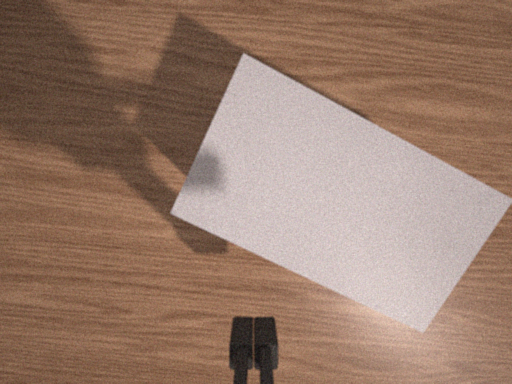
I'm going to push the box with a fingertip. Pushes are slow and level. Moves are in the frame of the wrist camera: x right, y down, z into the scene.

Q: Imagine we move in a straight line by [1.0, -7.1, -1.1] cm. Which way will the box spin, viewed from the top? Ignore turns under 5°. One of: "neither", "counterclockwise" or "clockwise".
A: clockwise

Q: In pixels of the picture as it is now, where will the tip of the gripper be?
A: [276, 183]
